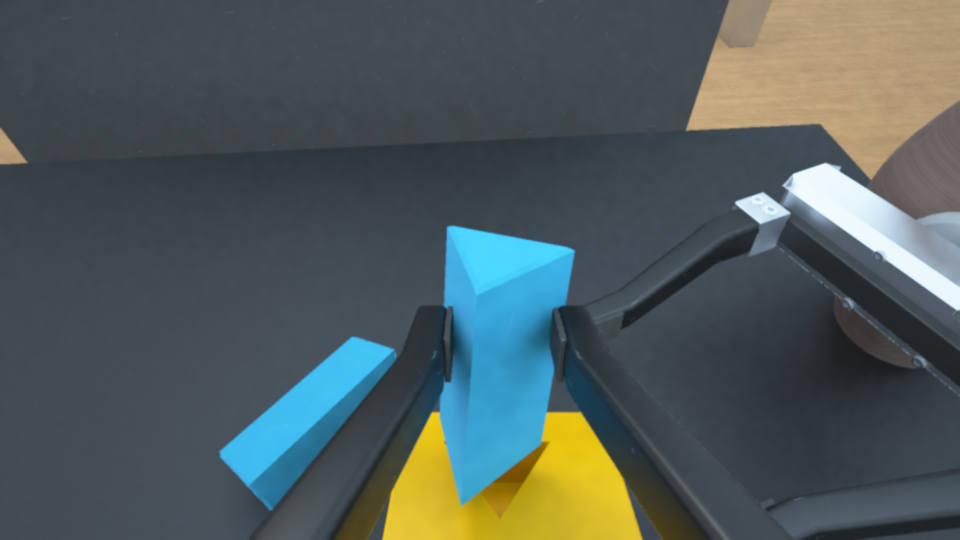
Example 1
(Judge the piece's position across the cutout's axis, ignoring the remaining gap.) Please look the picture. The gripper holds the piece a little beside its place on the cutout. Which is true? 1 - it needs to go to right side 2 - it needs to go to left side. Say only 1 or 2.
1
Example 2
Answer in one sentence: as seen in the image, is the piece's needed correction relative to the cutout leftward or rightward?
Its needed correction is rightward.
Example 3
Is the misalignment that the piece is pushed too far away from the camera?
No
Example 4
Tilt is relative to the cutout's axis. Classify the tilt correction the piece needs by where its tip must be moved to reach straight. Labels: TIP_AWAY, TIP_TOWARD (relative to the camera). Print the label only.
TIP_TOWARD
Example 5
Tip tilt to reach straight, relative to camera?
5° toward the camera.
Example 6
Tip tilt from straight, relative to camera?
5° away from the camera.
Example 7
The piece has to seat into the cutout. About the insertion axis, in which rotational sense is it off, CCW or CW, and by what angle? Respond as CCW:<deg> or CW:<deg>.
CW:16
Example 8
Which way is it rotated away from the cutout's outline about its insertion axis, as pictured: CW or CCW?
CW
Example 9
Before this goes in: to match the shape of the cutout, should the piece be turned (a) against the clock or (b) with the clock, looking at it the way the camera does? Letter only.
a
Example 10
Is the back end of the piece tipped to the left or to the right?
right
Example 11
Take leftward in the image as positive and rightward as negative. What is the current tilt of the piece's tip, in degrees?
4°
